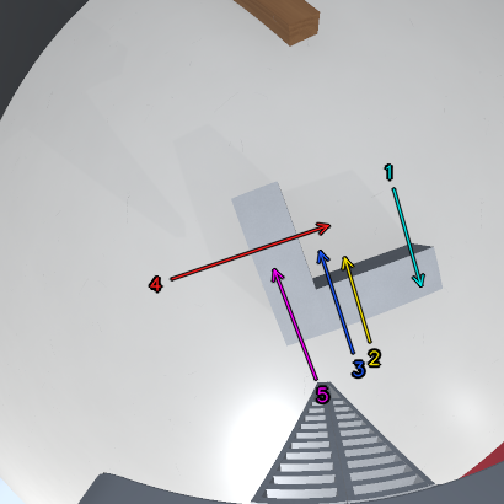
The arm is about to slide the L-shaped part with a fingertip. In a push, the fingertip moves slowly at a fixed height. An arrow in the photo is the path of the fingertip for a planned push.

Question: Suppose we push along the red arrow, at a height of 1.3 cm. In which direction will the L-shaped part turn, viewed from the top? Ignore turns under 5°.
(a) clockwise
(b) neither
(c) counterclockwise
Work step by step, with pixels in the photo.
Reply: The push goes from [171, 279] to [328, 225].
In the photo, it goes mostly right.
The center of mass is at [327, 272].
The push's line passes above the center of mass.
Pushing right, above the center of mass, turns it clockwise.
Answer: a
